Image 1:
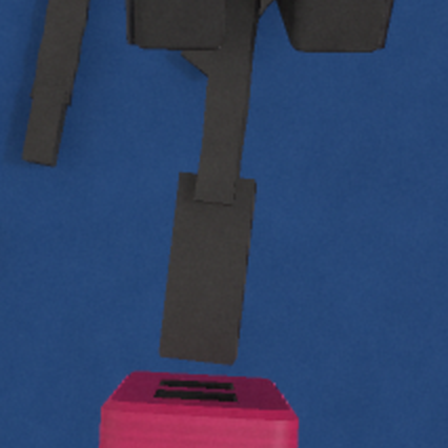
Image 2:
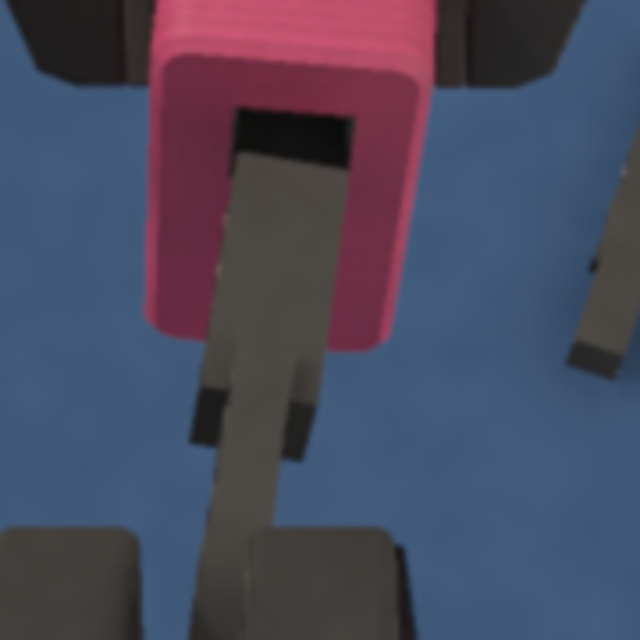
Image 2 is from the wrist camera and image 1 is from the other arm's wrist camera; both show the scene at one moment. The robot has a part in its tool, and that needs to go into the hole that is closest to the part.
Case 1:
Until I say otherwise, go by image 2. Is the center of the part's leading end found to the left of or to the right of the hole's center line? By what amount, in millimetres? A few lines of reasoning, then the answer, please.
Tip at (287, 191), hole at (291, 148)
Gap along the axis ≈ 4.1 mm
Pushed straight in, it lands at (290, 147)
Its miss has a component of 0.9 px left
Scale that way ≈ 13.42 px/mm
Offset = 0.9 / 13.42 = 0.1 mm
Final answer: left, 0.1 mm
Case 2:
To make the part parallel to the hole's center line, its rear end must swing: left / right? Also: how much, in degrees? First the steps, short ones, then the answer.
Tip at (287, 191)
30 mm back along its center line: (232, 554)
If it were straight, that would be at (260, 556)
The difference has a component of 28.1 px left
At about 15.05 px/mm, that's 28.1 / 15.05 = 1.9 mm
Its rear end leans asin(1.9 / 30) = 4° that way, so its tip points right
Final answer: right, 4 degrees
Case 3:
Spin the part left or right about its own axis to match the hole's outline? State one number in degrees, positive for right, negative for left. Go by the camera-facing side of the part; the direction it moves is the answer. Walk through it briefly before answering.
Across its tip, its midline runs from (235, 182) to (338, 200)
Matched to the hole, that would run from (234, 184) to (339, 198)
So it's rolled about 4° right
Final answer: -4
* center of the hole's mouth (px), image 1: (196, 395)
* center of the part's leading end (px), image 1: (198, 359)
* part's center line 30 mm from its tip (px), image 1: (229, 88)
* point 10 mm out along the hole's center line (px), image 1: (200, 305)
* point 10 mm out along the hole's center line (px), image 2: (283, 258)
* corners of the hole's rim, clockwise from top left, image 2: (237, 109), (351, 118), (342, 185), (232, 176)
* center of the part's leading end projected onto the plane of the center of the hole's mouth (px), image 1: (196, 395)
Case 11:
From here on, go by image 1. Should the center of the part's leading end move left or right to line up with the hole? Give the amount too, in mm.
left, 0.1 mm
